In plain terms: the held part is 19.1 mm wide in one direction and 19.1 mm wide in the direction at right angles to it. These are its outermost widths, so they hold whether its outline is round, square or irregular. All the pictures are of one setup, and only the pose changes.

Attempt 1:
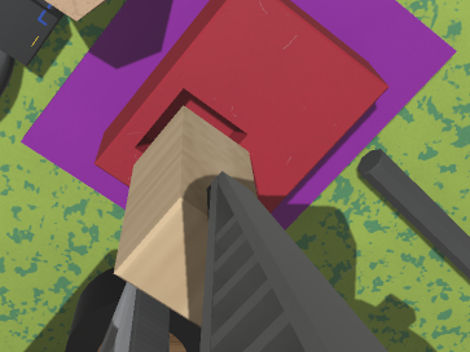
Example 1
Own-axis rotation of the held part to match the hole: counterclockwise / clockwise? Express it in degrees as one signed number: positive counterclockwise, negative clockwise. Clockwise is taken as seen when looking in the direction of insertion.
0

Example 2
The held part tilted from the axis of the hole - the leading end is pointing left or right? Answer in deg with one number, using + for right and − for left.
0

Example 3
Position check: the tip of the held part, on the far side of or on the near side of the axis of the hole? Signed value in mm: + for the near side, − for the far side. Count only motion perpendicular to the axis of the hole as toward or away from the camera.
0.0

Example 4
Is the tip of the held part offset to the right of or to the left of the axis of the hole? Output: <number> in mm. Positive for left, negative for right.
0.0

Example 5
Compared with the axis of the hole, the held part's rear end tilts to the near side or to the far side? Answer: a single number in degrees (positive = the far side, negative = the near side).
0
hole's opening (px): x=191, y=140
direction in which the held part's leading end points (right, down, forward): [-0.01, -0.33, 0.94]

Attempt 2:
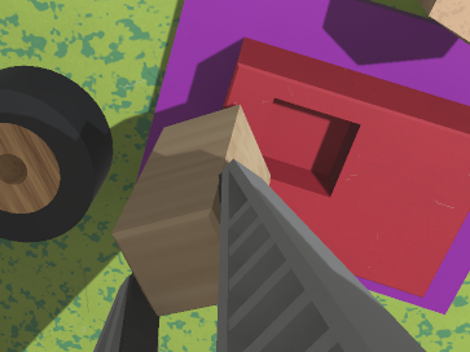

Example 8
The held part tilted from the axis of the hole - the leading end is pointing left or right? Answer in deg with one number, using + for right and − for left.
+1

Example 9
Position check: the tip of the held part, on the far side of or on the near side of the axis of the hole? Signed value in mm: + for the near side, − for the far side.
-2.7

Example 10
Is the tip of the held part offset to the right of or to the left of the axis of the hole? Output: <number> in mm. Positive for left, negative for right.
+19.4

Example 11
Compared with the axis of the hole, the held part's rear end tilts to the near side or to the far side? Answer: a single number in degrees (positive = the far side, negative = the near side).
+2
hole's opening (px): x=303, y=148
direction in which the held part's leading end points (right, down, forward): [0.18, -0.38, 0.91]

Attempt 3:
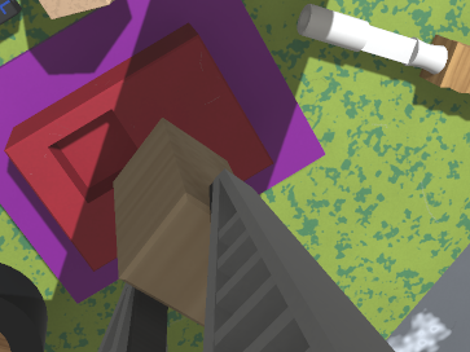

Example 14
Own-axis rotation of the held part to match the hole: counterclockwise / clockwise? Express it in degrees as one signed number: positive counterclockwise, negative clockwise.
-23

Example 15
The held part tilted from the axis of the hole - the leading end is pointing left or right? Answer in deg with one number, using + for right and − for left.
0

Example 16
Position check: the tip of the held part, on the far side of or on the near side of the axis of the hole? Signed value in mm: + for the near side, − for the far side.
+4.5

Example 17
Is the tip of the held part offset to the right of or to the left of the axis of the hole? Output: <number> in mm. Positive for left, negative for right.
-17.2

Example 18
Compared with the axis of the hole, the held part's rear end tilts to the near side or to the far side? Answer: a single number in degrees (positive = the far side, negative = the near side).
0
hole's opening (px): x=99, y=157
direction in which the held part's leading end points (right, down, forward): [-0.16, -0.24, 0.96]

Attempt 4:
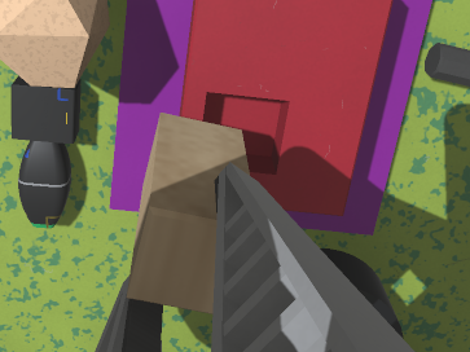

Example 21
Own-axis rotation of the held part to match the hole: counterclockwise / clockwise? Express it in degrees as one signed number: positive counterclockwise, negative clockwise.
+7

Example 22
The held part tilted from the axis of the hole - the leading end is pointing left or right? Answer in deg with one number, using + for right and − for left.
0

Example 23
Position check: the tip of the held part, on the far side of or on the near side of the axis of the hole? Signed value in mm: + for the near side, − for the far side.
-1.3

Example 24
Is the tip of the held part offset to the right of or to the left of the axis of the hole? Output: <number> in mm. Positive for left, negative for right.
+12.5

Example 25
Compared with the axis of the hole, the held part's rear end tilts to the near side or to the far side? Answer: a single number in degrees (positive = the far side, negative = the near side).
0
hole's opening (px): x=242, y=134
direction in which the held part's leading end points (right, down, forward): [-0.01, -0.33, 0.94]

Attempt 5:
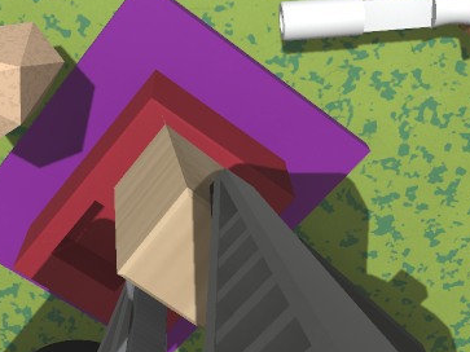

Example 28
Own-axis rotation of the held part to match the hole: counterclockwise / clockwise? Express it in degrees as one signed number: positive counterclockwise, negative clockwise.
+2

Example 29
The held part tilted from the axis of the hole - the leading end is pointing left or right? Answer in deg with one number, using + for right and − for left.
-6

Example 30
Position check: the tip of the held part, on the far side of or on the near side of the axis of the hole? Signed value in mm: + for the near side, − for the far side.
+25.0

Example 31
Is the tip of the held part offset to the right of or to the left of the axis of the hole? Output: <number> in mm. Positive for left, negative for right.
-13.6

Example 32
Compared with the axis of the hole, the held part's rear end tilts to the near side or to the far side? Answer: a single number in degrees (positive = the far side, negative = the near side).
-11
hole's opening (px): x=105, y=247
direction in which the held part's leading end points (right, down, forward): [-0.15, -0.18, 0.97]

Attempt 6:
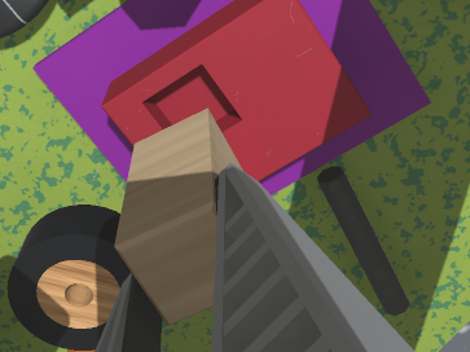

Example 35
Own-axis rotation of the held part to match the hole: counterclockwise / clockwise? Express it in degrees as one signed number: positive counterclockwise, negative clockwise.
+7

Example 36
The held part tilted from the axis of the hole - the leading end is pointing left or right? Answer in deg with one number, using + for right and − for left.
-1

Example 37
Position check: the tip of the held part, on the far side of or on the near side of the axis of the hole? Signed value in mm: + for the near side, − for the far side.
+0.1

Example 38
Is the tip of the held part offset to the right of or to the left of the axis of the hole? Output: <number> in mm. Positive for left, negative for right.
+0.1

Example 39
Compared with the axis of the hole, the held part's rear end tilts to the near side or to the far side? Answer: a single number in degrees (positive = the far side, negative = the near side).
-1
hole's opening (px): x=192, y=111
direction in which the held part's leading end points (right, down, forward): [-0.01, -0.33, 0.94]
